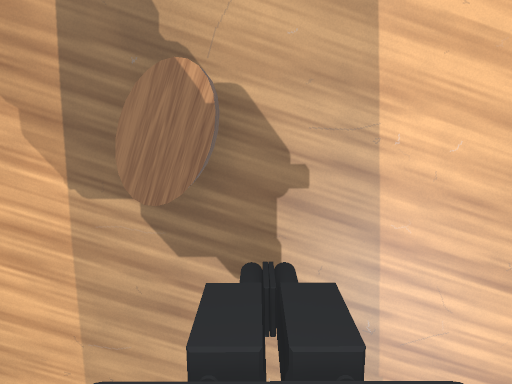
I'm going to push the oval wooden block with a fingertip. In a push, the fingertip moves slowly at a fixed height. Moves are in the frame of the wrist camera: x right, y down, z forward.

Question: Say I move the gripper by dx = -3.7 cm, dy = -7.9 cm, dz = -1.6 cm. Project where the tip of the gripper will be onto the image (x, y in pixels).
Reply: [181, 103]

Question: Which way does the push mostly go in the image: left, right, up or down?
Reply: up

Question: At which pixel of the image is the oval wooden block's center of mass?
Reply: [169, 133]

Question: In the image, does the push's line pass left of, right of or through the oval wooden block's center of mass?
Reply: Right of it

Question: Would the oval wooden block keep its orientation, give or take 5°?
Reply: No

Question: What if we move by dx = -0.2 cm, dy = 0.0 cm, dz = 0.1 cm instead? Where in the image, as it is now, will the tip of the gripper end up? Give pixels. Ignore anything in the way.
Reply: [263, 282]
